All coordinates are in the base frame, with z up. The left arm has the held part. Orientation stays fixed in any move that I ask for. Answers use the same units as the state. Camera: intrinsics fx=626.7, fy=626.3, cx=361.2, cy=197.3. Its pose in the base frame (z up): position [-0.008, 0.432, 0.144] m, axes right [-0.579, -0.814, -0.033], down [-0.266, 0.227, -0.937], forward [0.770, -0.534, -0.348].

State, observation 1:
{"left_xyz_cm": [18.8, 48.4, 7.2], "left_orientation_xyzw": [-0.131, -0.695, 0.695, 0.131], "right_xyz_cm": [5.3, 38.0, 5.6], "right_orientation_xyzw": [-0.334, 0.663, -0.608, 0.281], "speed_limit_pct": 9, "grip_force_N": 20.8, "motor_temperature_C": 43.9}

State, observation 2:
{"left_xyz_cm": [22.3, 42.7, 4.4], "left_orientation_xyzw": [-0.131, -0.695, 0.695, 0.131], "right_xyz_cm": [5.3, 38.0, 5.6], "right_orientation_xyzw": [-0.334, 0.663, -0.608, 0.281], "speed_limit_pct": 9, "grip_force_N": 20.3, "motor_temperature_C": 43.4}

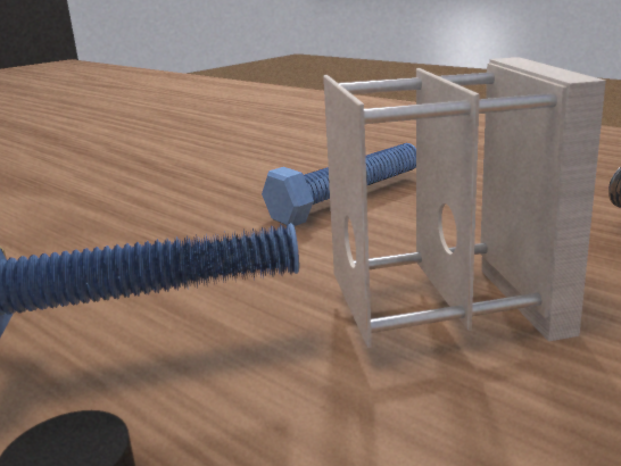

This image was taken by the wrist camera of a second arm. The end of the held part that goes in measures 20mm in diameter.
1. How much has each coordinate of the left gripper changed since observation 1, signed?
[3.5, -5.7, -2.8]
